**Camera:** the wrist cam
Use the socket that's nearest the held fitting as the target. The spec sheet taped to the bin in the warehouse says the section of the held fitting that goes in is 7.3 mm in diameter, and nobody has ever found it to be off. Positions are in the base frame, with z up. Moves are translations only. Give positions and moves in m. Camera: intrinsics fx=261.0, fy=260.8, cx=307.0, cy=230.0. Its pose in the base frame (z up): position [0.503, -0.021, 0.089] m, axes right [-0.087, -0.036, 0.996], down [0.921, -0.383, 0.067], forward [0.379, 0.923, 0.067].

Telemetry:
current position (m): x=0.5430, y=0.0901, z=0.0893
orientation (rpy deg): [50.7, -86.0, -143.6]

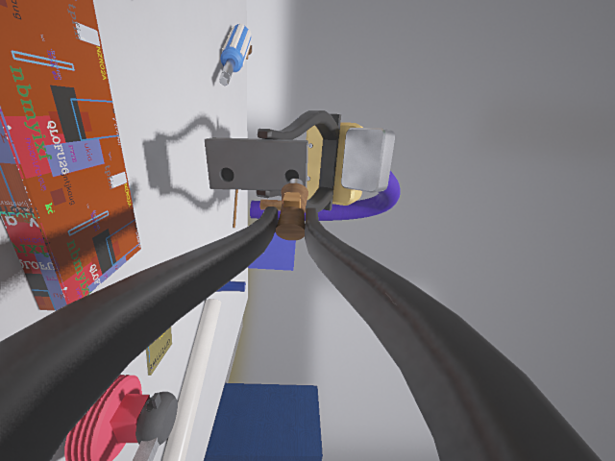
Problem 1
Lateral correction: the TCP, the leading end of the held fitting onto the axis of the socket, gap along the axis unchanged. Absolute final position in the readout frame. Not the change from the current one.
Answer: x=0.5442, y=0.0902, z=0.0863

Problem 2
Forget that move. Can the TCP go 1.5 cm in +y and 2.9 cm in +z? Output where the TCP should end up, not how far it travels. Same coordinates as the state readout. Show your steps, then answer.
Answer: Now at x=0.5430, y=0.0901, z=0.0893
Move by x=0.0000, y=0.0150, z=0.0290
x: 0.5430 + 0.0000 = 0.5430
y: 0.0901 + 0.0150 = 0.1051
z: 0.0893 + 0.0290 = 0.1183
Answer: x=0.5430, y=0.1051, z=0.1183

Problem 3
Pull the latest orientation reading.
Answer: [50.7, -86.0, -143.6]
